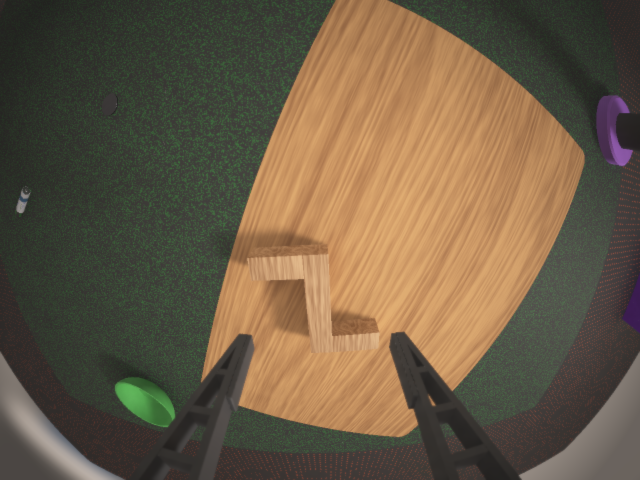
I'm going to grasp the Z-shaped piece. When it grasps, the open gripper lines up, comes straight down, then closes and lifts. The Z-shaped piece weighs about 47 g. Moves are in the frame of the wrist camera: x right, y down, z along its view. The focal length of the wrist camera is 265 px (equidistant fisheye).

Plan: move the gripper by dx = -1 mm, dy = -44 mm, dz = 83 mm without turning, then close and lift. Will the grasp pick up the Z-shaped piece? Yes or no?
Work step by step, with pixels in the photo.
Open fingertips: [275, 249] and [363, 248]
Their height above the table: 7 mm
Way in: a finger hits the Z-shaped piece at [270, 262].
Answer: No

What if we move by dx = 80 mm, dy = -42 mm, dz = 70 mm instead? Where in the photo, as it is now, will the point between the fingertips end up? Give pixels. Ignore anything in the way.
[424, 251]

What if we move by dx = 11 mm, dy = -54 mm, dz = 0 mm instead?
[346, 233]
